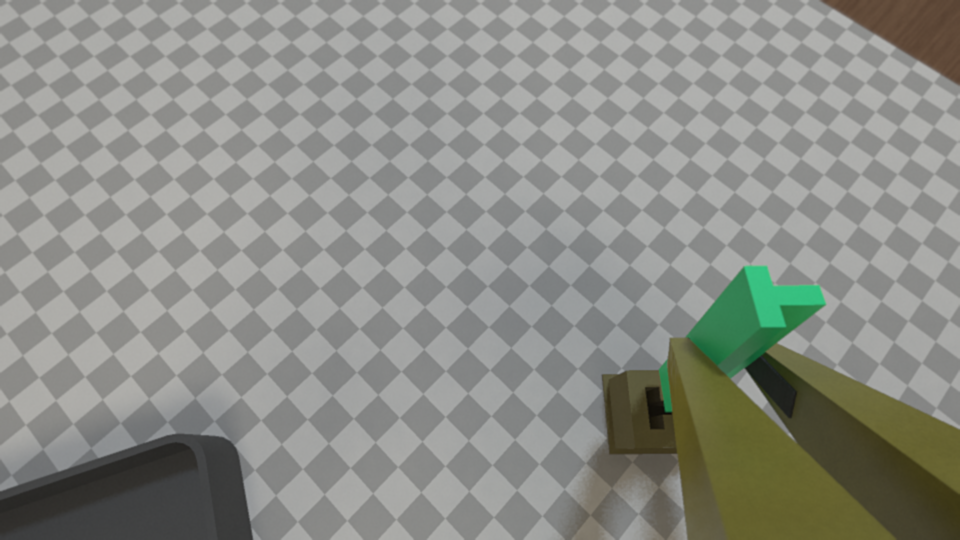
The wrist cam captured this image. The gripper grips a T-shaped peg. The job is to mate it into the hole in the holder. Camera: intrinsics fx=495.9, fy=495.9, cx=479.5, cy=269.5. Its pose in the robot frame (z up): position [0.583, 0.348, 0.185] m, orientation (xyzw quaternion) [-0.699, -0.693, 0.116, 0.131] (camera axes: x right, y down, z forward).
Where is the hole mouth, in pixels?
(667, 407)

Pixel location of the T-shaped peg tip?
(683, 390)

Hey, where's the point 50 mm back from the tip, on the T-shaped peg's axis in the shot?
(755, 324)

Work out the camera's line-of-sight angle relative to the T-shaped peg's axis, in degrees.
24°

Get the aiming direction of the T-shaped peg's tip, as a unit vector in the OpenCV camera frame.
[0.05, 0.49, 0.87]

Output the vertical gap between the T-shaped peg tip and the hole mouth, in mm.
10.9 mm

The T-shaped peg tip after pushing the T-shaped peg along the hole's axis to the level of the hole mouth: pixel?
(670, 393)

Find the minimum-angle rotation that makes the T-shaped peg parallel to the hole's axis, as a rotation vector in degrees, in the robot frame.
[-4, 9, 0]

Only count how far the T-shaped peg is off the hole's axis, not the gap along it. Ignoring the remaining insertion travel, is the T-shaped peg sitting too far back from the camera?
Yes.

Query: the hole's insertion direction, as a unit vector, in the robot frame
[0.00, 0.00, -1.00]

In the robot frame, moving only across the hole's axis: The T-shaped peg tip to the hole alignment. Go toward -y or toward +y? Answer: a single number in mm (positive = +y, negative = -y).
-1.3

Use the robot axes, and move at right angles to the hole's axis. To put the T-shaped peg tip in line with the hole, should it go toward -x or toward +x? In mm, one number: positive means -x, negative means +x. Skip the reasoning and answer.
-4.2

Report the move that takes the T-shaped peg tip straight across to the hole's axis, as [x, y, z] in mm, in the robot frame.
[4.2, -1.3, 0.0]

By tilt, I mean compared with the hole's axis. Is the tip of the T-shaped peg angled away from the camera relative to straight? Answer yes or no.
yes

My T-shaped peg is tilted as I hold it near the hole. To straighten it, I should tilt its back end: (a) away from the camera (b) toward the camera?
a
